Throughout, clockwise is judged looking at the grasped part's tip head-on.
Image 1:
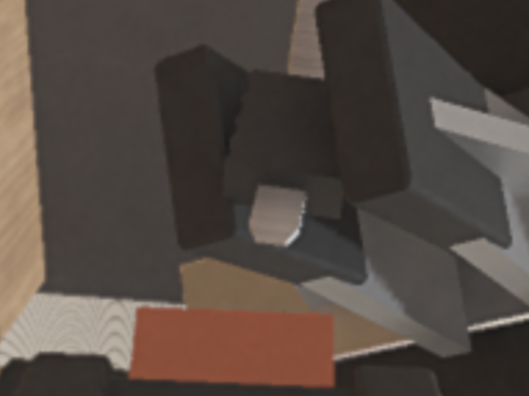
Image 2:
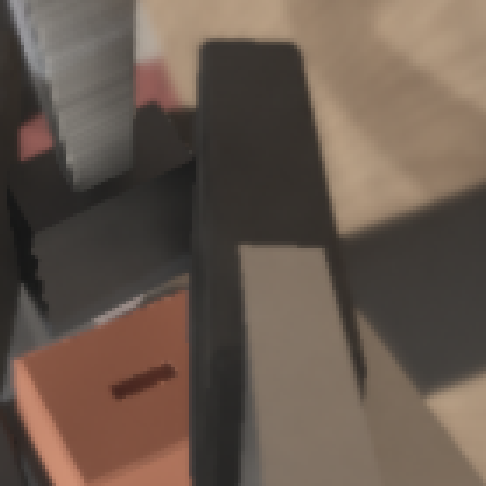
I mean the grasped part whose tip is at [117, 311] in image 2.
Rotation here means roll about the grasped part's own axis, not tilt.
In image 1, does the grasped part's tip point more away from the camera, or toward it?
Toward

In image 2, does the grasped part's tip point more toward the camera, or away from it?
Away

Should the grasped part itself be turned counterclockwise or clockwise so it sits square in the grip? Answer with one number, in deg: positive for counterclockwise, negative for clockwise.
+29.1
